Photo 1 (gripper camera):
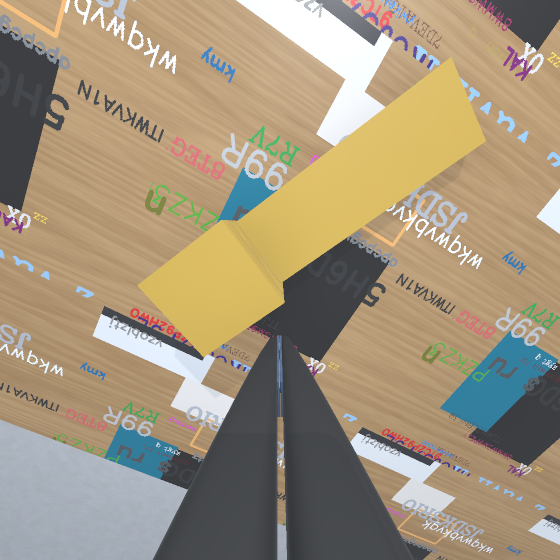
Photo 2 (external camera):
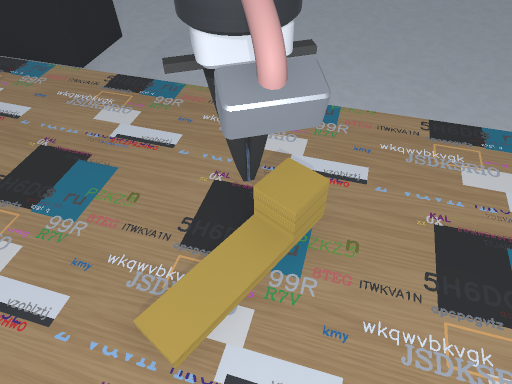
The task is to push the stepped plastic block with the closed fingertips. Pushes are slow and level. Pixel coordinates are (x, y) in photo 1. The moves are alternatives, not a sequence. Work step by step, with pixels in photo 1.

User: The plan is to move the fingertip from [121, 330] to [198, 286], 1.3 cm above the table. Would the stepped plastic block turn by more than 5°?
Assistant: Center of mass: [277, 241]
The line of the push goes through the center of mass.
That leaves almost no lever to turn it.
Answer: No

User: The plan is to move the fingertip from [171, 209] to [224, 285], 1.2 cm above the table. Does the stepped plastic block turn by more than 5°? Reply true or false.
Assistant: Center of mass: [277, 241]
Looking along the push, its line passes 3.6 cm right of the center of mass.
Pushing on the right turns it counterclockwise.
Answer: true
